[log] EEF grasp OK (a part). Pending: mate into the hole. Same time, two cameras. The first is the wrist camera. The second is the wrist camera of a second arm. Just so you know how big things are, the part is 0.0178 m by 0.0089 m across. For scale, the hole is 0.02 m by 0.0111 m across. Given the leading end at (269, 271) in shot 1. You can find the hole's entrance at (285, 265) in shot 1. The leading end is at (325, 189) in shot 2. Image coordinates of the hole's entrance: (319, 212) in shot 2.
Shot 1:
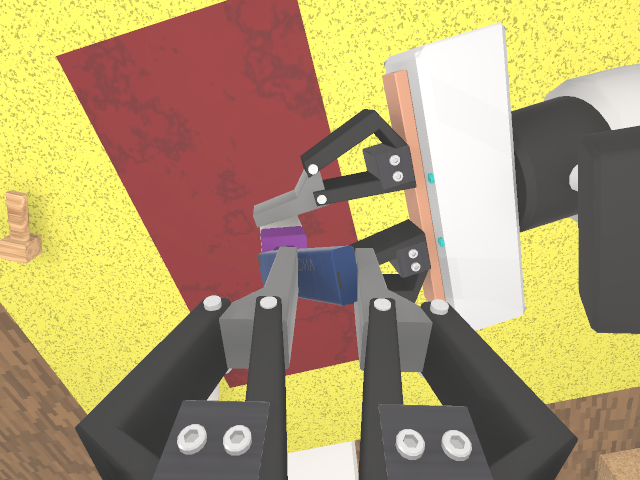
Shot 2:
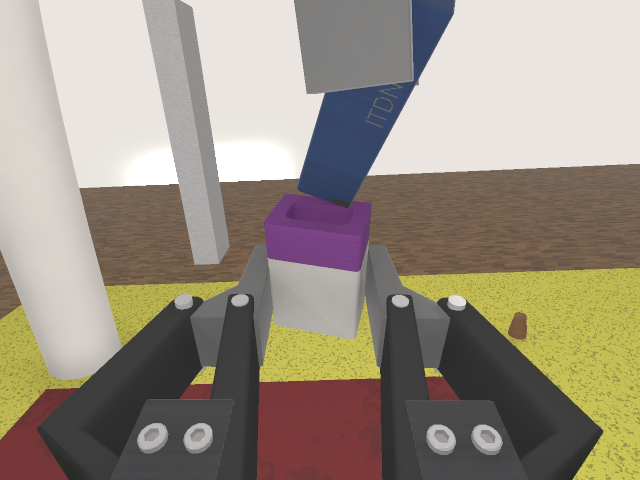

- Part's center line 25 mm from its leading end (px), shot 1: (294, 272)

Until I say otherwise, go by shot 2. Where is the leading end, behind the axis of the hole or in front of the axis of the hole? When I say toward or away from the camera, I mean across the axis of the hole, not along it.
Behind

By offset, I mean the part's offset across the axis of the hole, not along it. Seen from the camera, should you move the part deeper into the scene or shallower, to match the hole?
Shallower

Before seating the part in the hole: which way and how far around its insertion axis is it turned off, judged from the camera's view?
counterclockwise 2.9°

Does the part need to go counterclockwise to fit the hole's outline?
No
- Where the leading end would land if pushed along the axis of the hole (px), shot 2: (325, 201)
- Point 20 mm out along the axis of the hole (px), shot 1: (290, 285)

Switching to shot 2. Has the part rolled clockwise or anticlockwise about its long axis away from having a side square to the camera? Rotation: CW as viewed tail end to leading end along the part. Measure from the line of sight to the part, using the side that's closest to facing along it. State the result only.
Anticlockwise
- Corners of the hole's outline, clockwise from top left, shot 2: (294, 201), (355, 208), (348, 225), (282, 217)
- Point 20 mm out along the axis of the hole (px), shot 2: (319, 149)
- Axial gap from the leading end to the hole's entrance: 4 mm
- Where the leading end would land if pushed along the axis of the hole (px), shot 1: (269, 267)

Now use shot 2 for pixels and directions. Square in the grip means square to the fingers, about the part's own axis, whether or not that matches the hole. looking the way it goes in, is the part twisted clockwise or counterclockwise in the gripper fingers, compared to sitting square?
counterclockwise

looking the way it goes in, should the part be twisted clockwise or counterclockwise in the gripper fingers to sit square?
clockwise
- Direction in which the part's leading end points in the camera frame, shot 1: [-0.51, 0.05, 0.86]

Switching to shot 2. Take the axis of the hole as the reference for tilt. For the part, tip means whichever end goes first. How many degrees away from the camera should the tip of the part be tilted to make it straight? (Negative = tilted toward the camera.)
-27.3°

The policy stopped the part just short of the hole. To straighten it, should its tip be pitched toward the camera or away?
Its tip should be pitched toward the camera.

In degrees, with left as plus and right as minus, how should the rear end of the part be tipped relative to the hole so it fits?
+13.9°
